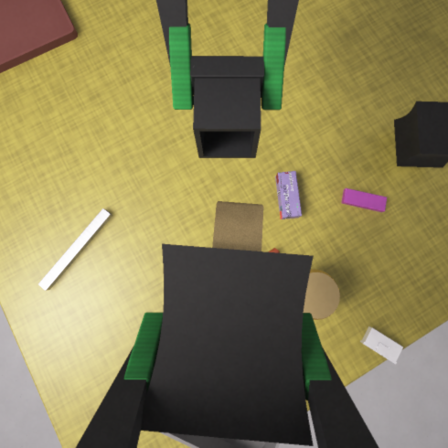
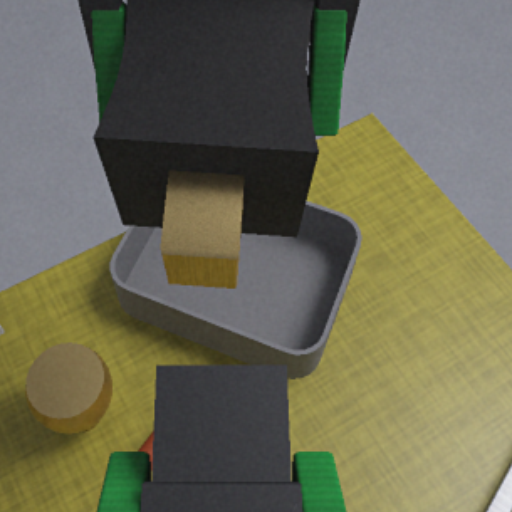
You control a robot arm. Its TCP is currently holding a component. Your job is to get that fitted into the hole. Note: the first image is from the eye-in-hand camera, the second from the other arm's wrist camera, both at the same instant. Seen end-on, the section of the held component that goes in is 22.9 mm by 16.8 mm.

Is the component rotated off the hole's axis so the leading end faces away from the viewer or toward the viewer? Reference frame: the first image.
Away
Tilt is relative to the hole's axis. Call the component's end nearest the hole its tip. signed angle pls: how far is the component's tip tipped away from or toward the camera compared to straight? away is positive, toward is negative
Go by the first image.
+4°
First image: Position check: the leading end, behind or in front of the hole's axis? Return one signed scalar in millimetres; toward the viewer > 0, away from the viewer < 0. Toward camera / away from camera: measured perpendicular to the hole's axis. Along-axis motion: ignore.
-3.7
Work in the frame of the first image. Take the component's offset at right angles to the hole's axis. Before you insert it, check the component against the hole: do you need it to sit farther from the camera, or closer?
Closer
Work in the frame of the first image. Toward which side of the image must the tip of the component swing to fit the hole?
Left
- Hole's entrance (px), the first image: [227, 144]
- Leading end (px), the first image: [239, 211]
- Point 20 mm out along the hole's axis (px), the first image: [226, 194]
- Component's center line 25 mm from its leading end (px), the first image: [234, 278]
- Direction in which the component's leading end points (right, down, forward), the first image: [0.08, -0.93, 0.37]
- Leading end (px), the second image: [200, 272]
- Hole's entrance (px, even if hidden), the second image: [221, 384]
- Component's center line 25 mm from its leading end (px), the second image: [209, 172]
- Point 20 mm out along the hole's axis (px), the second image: [221, 291]
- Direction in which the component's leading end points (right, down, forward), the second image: [-0.08, 0.91, -0.40]
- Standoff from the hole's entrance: 25.8 mm
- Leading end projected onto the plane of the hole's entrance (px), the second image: [198, 388]
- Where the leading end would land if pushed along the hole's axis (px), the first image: [238, 148]
